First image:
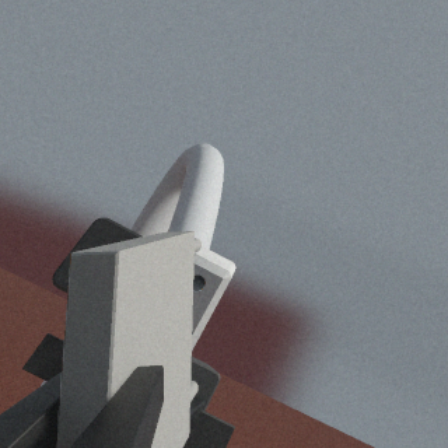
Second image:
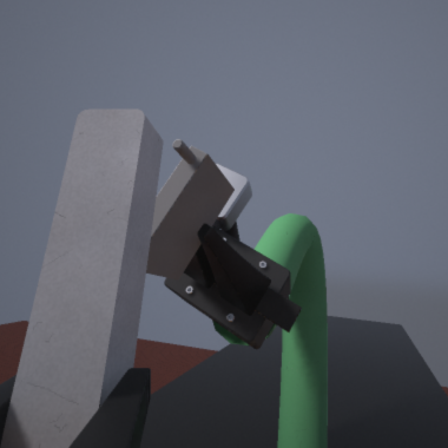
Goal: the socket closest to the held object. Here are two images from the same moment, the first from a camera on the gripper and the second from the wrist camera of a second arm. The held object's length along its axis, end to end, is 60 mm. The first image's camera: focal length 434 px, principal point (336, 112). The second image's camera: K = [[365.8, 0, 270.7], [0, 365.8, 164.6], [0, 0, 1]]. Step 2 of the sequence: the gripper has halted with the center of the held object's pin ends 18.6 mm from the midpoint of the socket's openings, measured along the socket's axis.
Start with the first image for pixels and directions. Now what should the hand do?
Swing the held object's back end 6° right and 2° down in the image, pivoting on its leading end. Turn it 30° clockwise, as seen from its back end. Shift the held object 12 mm left and 13 mm down in the image. Then slide it straight in.

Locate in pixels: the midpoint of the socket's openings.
(165, 339)

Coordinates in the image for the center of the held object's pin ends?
(193, 314)

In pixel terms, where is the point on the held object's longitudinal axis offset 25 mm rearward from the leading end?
(162, 342)

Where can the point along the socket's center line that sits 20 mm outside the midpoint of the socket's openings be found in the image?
(147, 365)

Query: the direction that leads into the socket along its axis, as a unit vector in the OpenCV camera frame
[-0.13, 0.15, 0.98]

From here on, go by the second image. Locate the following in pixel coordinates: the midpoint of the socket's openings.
(126, 231)

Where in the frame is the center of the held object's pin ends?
(143, 191)

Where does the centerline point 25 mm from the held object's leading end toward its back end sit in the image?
(173, 210)

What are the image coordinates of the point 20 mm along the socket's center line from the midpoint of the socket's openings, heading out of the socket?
(151, 243)

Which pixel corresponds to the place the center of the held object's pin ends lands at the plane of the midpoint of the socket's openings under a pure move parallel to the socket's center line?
(120, 172)

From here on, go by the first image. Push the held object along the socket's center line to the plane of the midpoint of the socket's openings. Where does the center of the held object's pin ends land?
(204, 297)
